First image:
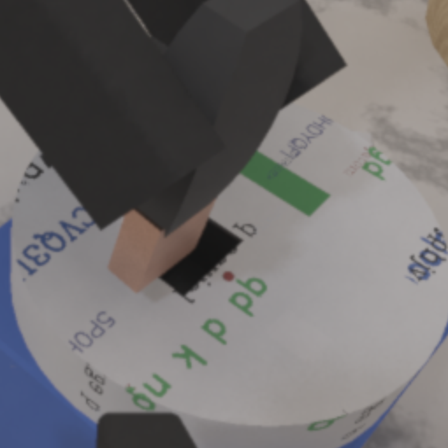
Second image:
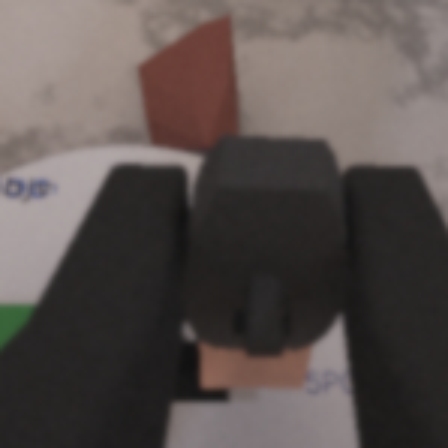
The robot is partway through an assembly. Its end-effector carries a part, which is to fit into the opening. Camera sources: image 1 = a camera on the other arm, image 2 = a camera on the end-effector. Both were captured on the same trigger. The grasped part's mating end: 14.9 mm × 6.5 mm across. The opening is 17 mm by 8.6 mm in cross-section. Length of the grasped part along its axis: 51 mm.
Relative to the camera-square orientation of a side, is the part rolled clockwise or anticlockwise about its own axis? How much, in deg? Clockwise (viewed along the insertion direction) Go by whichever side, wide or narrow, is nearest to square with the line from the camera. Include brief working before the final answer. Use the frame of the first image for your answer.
Across its tip, its midline runs from x=136, y=249 to x=164, y=272
Square to the camera, that would run from x=133, y=253 to x=168, y=267
So it's rolled about 25° clockwise
Final answer: clockwise, 25°
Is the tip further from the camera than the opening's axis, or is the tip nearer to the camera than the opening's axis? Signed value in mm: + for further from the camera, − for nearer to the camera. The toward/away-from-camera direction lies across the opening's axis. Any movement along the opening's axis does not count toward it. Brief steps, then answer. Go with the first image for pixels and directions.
The first image: tip at x=150, y=260, opening at x=193, y=253
The second image: tip at x=252, y=366, opening at x=172, y=370
Let g be the gap along the axis, d the offset away from the first image's camera, and s the offset to the right in the first image
s ≈ -6.7 mm
In the first image it looks -3.2 mm out along the axis: 0.64 g + 0.77 d + 0.03 s = -3.2
In the second image it looks 11.8 mm across the axis (right is positive): -0.89 d - 0.46 s = 11.8
Solving: g = 7.1 mm, d = -9.8 mm
Final answer: -9.8
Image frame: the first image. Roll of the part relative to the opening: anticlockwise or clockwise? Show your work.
Across its tip, its midline runs from x=136, y=249 to x=164, y=272
Matched to the opening, that would run from x=136, y=249 to x=165, y=271
So it's rolled about 2° clockwise
Final answer: clockwise
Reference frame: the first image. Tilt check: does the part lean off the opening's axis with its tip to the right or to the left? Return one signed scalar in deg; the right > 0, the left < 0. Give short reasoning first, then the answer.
Tip at x=150, y=260
50 mm back along its center line: x=249, y=8
If it were straight, that would be at x=212, y=6
The difference has a component of 36.2 px to the right
At about 8.56 px/mm, that's 36.2 / 8.56 = 4.2 mm
Its top leans asin(4.2 / 50) = 5° that way, so its tip points to the left
Final answer: -5
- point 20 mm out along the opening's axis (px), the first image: x=217, y=176
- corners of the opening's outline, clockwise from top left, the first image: x=145, y=266, x=202, y=214, x=240, y=240, x=184, y=294
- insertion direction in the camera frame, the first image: [-0.02, 0.61, 0.79]
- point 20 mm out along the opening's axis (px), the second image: x=176, y=319
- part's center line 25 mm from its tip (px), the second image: x=261, y=284
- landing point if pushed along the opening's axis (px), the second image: x=248, y=382
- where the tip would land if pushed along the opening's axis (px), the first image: x=144, y=284
